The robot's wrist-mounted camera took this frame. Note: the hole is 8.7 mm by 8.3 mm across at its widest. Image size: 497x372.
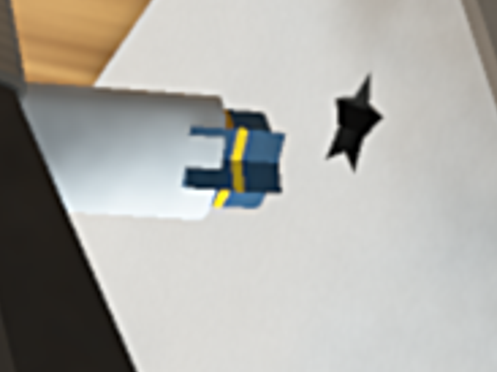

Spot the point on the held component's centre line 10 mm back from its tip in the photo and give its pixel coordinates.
(153, 153)
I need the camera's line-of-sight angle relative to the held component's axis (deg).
67
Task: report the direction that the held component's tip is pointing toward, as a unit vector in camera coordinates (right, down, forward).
[0.95, 0.11, 0.30]
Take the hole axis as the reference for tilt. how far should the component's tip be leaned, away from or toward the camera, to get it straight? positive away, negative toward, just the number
+4°
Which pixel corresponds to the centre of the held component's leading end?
(268, 161)
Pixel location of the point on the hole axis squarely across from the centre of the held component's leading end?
(247, 89)
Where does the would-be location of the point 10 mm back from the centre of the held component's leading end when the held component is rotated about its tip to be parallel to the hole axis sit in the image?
(161, 128)
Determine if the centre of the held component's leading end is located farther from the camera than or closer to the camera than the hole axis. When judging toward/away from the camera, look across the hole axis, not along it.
Closer
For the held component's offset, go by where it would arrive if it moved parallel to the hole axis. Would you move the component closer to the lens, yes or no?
No
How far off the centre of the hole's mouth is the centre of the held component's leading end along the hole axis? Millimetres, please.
10.8 mm
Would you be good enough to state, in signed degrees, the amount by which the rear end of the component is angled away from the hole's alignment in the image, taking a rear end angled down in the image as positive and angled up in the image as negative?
+12°
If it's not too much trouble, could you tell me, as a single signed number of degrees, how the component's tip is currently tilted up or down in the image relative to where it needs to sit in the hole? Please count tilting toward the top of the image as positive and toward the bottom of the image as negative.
+12°
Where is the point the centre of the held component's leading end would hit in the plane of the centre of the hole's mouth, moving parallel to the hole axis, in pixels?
(379, 195)
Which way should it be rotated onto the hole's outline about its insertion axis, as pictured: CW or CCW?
CW
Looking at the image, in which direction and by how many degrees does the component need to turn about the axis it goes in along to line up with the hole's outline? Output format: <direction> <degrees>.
clockwise 26
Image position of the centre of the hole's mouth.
(353, 123)
